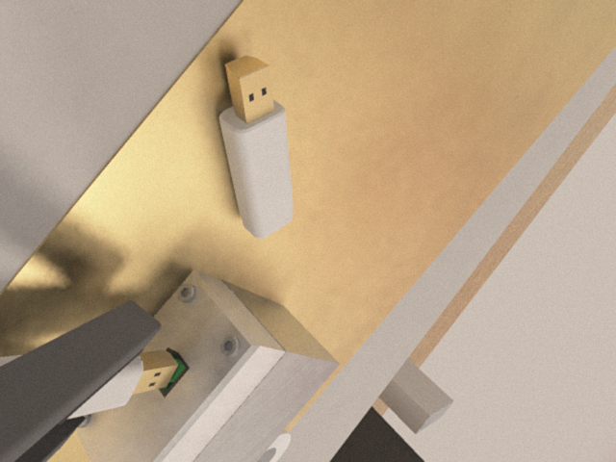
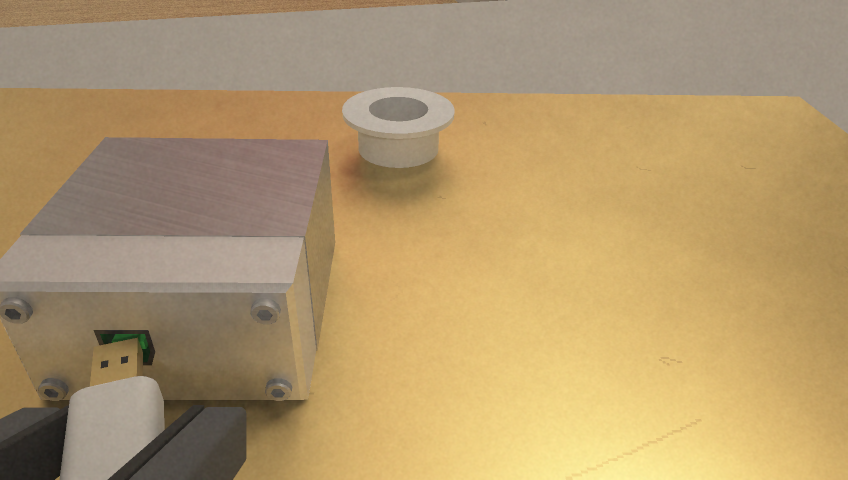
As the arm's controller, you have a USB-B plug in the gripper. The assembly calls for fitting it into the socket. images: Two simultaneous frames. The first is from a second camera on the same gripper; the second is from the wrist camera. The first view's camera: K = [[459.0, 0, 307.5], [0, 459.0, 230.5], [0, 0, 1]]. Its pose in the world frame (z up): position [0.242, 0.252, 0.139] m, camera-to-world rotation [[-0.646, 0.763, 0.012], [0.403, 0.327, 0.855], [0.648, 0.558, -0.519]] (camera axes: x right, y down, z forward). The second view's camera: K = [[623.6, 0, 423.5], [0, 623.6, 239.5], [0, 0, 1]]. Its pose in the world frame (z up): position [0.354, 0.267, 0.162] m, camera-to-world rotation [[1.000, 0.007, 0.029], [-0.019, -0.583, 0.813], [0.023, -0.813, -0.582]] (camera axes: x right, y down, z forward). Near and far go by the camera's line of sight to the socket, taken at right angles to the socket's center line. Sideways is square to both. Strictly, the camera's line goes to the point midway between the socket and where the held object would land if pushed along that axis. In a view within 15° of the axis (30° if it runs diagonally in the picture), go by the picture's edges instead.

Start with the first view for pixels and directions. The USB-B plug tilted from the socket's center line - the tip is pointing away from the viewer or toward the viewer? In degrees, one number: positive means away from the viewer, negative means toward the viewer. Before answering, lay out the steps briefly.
Tip at [166, 366]
10 mm back along its center line: [133, 372]
If it were straight, that would be at [140, 363]
The difference has a component of 6.2 px away from the viewer
At about 2.96 px/mm, that's 6.2 / 2.96 = 2.1 mm
Its back end leans asin(2.1 / 10) = 12° that way, so its tip points toward the viewer
Answer: -12

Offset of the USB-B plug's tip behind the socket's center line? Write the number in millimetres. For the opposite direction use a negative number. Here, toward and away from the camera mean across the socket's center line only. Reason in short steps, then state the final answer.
The first view: tip at [166, 366], socket at [168, 369]
The second view: tip at [120, 354], socket at [127, 348]
Let g be the gap along the axis, d the offset away from the first view's camera, and s the offset downward in the first view
s ≈ -0.9 mm
In the first view it looks 0.6 mm out along the axis: 0.65 g + 0.76 d = 0.6
In the second view it looks -0.6 mm across the axis (right is positive): 0.94 d + 0.35 s = -0.6
Solving: g = 1.3 mm, d = -0.3 mm
Answer: -0.3

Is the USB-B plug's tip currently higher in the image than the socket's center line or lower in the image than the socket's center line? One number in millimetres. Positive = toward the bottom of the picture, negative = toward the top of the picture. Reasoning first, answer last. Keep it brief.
Tip at [166, 366], socket at [168, 369]
Gap along the axis ≈ 1.3 mm
Pushed straight in, it lands at [169, 366]
Its miss has a component of 3.5 px toward the top of the picture
Scale that way ≈ 3.81 px/mm
Offset = 3.5 / 3.81 = 0.9 mm
Answer: -0.9

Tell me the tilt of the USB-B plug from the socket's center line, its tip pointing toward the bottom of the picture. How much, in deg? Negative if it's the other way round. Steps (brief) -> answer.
Tip at [166, 366]
10 mm back along its center line: [133, 372]
If it were straight, that would be at [140, 363]
The difference has a component of 9.6 px toward the bottom of the picture
At about 4.13 px/mm, that's 9.6 / 4.13 = 2.3 mm
Its back end leans asin(2.3 / 10) = 13° that way, so its tip points toward the top of the picture
Answer: -13
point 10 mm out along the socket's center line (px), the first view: [142, 367]
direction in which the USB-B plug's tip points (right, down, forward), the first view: [0.60, 0.08, 0.80]
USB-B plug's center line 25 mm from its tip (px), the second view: [115, 457]
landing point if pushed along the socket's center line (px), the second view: [123, 349]
